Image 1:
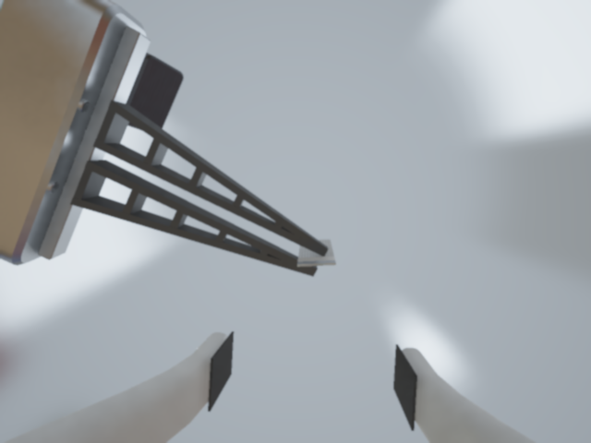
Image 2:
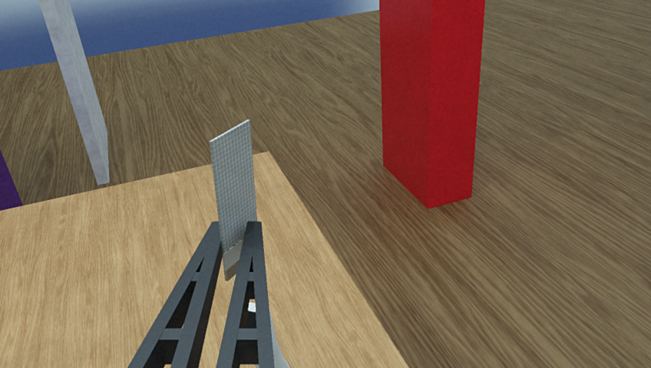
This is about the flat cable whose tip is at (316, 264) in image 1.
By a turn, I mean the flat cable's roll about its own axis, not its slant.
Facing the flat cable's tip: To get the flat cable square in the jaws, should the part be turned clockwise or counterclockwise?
clockwise
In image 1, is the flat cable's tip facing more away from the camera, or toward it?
toward
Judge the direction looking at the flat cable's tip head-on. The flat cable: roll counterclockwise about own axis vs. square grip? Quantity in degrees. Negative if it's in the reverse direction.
+30
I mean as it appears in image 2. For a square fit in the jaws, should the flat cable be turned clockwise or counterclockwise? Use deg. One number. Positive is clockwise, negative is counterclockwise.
-30
